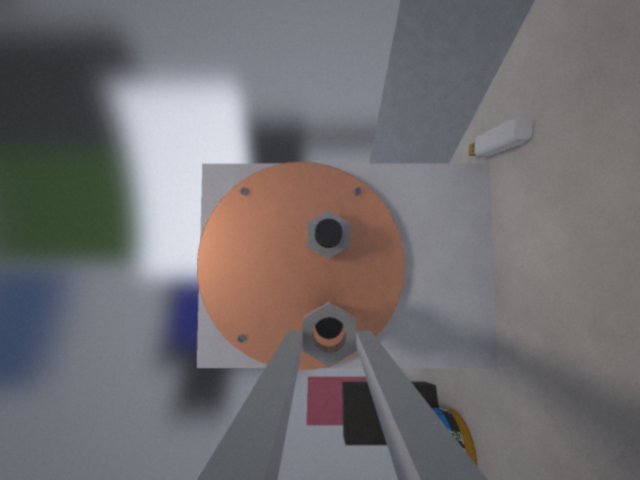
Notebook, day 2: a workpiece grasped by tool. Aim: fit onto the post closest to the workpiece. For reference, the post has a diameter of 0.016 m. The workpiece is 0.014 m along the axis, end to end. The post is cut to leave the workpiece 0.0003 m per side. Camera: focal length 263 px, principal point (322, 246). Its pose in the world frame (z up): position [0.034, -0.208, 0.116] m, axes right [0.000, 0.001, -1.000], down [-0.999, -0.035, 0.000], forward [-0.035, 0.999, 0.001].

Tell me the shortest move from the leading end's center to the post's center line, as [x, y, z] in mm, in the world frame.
[1.4, 0.1, -0.1]
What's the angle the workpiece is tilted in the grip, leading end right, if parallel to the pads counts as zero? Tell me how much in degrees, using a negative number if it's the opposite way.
0
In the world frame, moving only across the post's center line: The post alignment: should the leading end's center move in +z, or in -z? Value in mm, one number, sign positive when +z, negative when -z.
0
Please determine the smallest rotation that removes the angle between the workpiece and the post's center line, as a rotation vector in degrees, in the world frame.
[0, 0, -5]
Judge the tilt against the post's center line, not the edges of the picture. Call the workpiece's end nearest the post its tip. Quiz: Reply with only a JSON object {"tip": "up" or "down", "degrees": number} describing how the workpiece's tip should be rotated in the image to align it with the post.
{"tip": "up", "degrees": 5}
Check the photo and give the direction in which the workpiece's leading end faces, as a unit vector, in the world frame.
[-0.17, 0.99, 0.00]
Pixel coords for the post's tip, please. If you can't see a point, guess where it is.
(328, 325)
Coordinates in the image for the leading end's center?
(328, 329)
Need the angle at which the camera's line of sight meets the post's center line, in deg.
14
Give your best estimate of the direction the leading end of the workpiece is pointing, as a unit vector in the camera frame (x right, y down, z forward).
[0.00, 0.14, 0.99]
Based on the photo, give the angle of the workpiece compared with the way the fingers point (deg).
8
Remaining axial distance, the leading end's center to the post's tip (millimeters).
Unclear when looking along the axis: roughly 0 to 10 mm. A side view would settle it.
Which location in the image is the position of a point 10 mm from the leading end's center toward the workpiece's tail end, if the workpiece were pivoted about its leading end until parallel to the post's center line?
(329, 335)
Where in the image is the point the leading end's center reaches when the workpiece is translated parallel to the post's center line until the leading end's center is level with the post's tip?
(328, 327)
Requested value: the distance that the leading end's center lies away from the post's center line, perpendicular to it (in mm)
1
